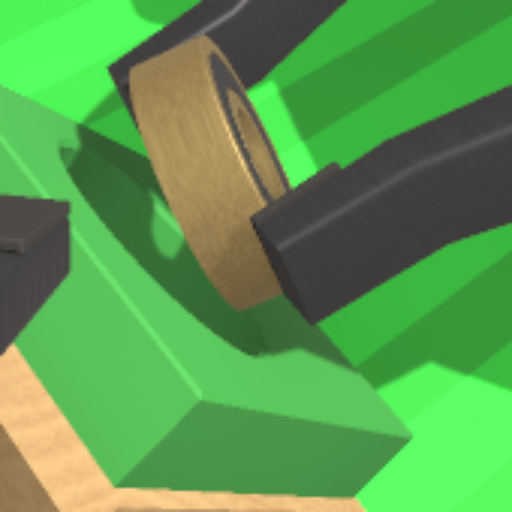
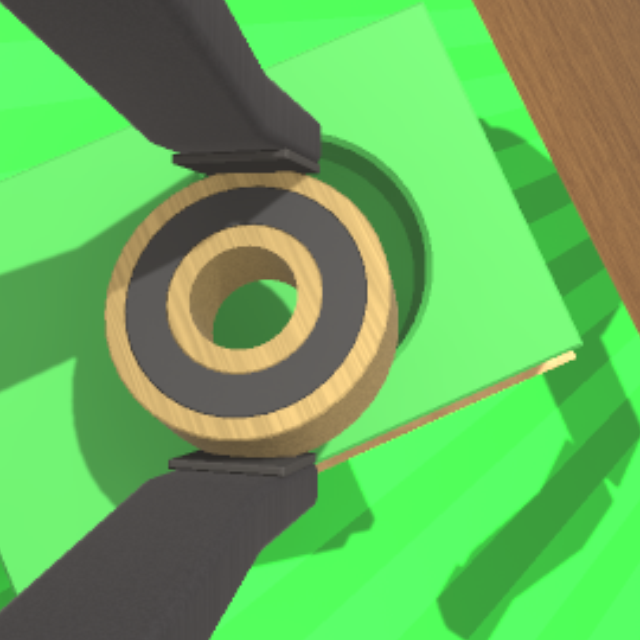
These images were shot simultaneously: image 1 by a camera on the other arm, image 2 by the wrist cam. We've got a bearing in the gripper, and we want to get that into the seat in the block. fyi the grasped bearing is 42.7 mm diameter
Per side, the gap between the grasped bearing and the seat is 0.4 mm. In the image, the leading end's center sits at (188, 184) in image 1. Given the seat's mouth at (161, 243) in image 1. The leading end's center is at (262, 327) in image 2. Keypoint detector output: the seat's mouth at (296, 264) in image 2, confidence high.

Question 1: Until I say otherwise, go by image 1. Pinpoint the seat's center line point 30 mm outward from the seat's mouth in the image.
(294, 108)
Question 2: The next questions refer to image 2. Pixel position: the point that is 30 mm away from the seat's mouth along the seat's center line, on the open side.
(306, 235)
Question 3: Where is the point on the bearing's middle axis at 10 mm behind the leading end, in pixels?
(247, 304)
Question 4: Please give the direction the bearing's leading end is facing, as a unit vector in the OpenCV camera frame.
[0.22, 0.36, 0.91]
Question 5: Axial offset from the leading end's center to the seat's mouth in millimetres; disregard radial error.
7.7 mm
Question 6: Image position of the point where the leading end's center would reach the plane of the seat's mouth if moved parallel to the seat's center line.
(261, 330)
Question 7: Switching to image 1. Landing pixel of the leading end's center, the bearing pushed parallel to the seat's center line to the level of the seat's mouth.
(156, 217)
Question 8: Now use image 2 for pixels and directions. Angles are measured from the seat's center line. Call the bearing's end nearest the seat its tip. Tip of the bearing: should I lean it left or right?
Left.
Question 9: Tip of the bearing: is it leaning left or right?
Right.
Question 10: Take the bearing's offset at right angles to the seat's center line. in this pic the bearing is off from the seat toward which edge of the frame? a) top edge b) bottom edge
b
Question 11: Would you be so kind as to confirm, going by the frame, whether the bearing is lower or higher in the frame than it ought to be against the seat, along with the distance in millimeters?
Lower, 10.9 mm
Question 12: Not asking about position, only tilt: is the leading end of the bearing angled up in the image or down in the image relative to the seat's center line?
down
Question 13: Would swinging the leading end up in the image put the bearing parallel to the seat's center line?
yes
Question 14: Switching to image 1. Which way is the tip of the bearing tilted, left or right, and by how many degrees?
Left, 21 degrees
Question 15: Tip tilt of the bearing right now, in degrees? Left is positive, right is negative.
+21°
